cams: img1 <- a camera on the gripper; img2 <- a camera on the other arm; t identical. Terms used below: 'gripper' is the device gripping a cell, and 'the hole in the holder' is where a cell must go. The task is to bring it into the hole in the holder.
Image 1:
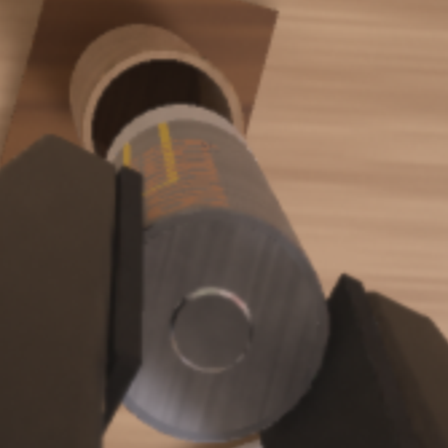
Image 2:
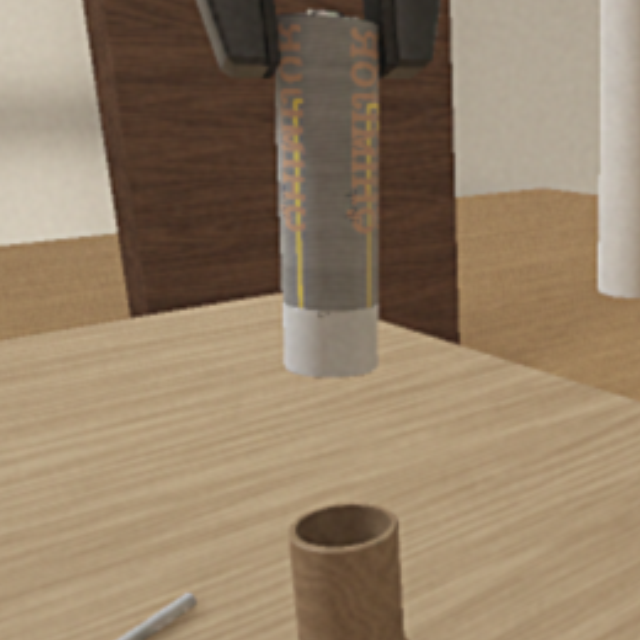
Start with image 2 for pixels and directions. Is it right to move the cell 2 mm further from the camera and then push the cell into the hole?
No. That move goes the wrong way. Tilt the cell's rear end 3.2 deg to the left and 2.1 deg nearer to the camera, pivoting on its tip. Move the cell 2 mm nearer to the camera. Then push it straight in.
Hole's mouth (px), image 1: (162, 129)
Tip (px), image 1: (180, 181)
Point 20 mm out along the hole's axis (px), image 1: (177, 151)
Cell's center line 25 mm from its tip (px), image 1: (189, 224)
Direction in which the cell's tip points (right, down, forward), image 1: [-0.03, -0.02, 1.00]
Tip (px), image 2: (332, 367)
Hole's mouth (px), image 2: (343, 525)
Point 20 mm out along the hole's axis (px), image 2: (336, 437)
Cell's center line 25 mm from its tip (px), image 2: (330, 242)
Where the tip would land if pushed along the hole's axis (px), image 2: (344, 521)
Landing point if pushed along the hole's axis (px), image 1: (154, 138)
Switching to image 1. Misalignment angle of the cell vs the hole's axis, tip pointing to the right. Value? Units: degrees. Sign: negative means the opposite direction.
3.8
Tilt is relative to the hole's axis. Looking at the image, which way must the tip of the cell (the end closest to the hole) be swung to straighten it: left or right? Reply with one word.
left
